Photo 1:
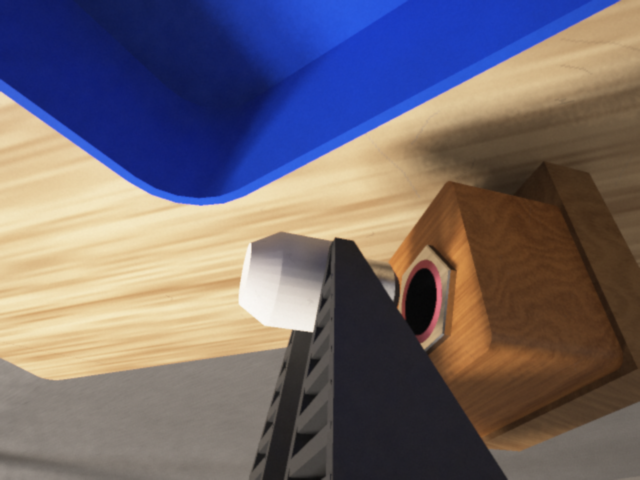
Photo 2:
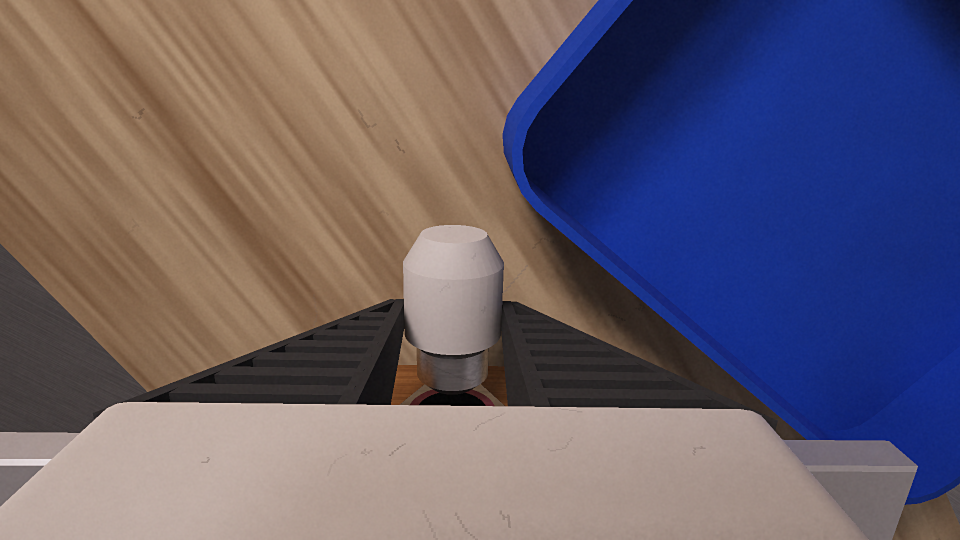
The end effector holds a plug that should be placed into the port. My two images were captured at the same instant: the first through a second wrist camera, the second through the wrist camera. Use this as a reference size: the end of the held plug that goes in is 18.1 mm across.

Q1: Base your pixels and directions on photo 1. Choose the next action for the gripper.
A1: It's lined up and straight, so push it straight in.
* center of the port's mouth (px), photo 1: (420, 301)
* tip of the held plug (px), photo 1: (389, 296)
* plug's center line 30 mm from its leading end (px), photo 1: (281, 279)
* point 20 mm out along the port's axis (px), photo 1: (351, 290)
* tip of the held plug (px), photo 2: (452, 380)
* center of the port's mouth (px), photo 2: (452, 410)
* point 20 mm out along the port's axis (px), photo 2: (453, 342)
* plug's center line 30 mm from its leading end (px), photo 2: (453, 271)
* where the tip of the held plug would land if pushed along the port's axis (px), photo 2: (452, 410)
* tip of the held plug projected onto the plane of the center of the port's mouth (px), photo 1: (420, 301)
